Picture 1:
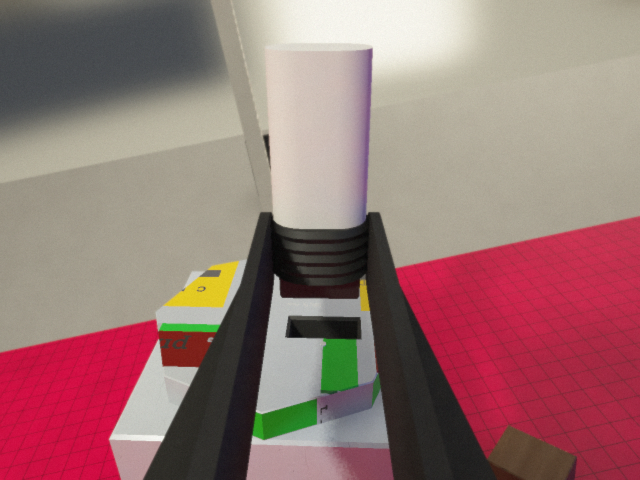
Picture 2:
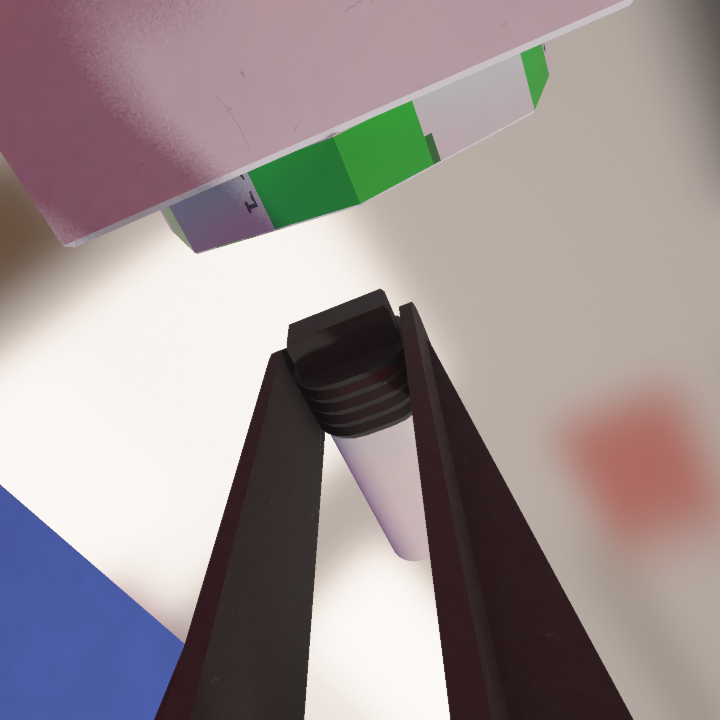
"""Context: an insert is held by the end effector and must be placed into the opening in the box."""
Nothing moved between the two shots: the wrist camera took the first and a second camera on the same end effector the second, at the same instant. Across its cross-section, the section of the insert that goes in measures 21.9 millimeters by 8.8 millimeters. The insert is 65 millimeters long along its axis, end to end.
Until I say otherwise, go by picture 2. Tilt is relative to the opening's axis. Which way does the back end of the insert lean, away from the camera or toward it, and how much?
Away from the camera, 1.9 degrees.

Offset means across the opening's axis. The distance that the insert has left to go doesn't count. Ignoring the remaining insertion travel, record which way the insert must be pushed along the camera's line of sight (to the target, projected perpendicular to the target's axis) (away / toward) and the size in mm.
Away, 13.7 mm

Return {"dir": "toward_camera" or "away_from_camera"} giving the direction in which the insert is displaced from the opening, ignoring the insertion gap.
{"dir": "toward_camera"}

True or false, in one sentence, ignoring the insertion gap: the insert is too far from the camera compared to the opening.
False, it is not too far from the camera.

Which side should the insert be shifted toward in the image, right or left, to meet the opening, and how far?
Right, 1.6 mm

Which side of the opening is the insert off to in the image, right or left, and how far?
Left, 1.6 mm

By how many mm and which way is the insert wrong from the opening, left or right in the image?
1.6 mm left
